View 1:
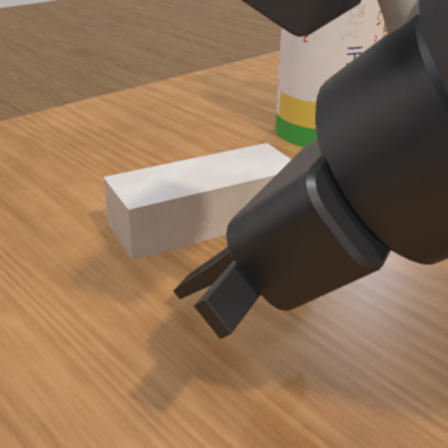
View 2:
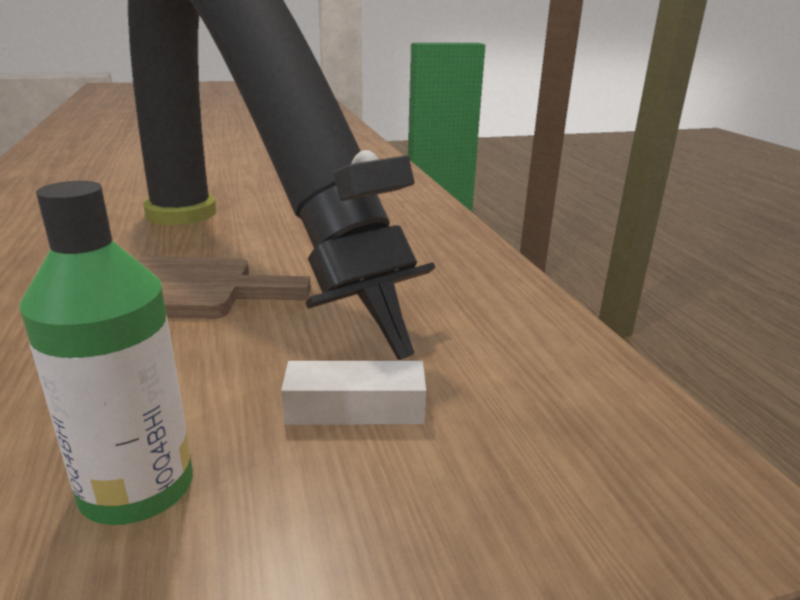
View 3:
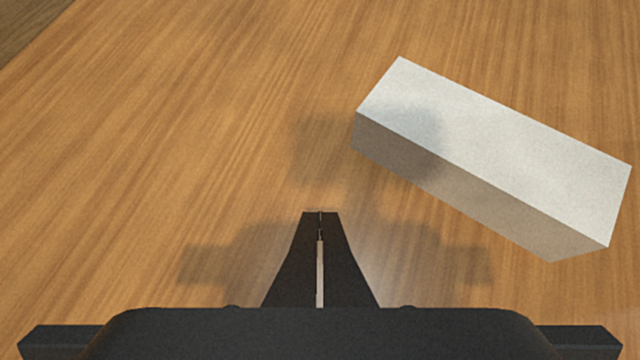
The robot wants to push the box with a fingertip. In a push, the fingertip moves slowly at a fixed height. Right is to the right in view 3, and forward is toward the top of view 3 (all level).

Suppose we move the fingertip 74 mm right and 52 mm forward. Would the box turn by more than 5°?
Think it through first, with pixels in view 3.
The push goes from (320, 216) to (470, 115).
In view 3, it goes mostly right.
The center of mass is at (471, 155). Projected to the push's height, it's at (464, 163).
The push's line passes above the center of mass.
Pushing right, above the center of mass, turns it clockwise.
Answer: Yes
